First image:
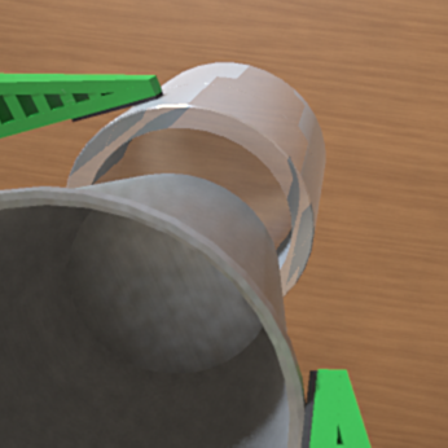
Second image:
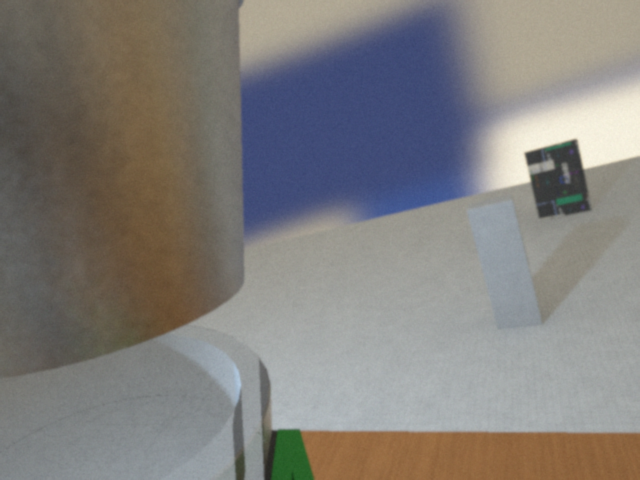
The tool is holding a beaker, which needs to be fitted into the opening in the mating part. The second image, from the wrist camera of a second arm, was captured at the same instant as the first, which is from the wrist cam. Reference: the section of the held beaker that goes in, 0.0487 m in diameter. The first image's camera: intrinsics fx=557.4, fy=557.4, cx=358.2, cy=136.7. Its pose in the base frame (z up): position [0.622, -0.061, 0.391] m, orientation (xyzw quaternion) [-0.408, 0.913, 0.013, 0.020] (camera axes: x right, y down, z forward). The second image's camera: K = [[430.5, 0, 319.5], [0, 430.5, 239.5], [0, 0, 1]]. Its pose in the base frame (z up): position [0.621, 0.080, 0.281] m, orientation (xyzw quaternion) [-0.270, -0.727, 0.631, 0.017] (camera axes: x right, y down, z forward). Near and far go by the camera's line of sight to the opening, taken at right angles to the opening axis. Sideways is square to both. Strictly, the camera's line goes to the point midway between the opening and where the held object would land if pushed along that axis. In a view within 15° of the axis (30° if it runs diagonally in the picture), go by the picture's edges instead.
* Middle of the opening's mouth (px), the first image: (190, 224)
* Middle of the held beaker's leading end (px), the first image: (173, 277)
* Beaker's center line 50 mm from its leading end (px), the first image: (62, 425)
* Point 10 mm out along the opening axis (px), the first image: (178, 244)
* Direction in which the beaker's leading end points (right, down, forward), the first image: [-0.02, -0.17, 0.99]
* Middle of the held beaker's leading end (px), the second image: (105, 306)
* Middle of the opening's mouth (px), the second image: (97, 399)
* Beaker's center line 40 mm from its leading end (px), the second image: (42, 67)
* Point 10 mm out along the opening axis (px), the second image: (89, 350)
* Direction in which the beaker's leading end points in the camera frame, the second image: [0.15, 0.97, 0.19]
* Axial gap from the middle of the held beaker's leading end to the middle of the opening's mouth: 18.5 mm
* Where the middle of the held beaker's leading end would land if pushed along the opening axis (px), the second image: (118, 398)
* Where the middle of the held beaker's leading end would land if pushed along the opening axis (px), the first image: (196, 237)
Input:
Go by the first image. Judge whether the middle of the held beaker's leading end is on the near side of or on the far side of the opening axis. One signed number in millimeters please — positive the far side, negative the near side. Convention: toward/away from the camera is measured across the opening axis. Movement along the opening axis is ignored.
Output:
2.5
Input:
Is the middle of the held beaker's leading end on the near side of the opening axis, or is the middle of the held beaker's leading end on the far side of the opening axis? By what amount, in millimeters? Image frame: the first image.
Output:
Far side, 2.5 mm
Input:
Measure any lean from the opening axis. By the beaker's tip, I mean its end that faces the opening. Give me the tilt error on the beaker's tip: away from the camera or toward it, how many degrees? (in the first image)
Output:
Away from the camera, 9°
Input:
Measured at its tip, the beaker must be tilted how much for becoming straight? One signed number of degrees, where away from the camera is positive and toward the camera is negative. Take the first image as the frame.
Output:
-9°
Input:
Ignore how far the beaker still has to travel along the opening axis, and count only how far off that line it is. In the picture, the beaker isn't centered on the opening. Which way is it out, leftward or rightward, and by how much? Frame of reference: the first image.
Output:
Rightward, 3.0 mm
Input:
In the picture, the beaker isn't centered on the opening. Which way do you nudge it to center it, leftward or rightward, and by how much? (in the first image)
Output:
Leftward, 3.0 mm
